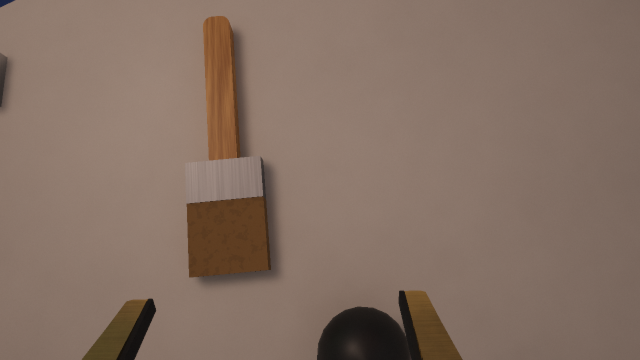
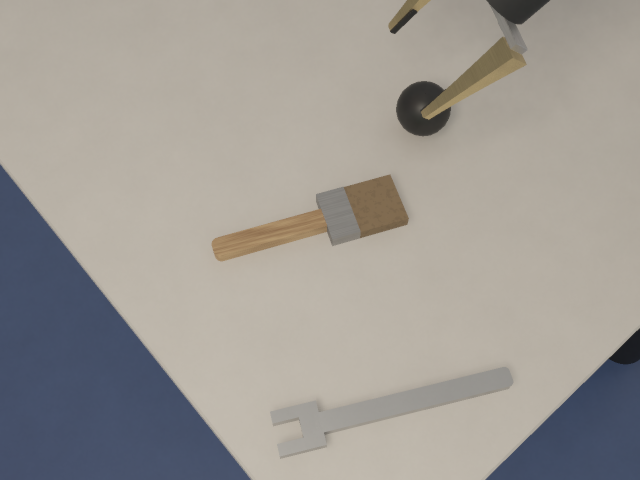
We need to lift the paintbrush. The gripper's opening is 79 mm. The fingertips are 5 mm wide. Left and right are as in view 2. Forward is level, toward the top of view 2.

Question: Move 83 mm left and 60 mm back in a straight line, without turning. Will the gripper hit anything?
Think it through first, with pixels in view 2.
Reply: Path of the gripper's tip: [406, 71] to [299, 134]
Height above the table: 131 mm to 131 mm
Nothing is in the way.
Answer: No.
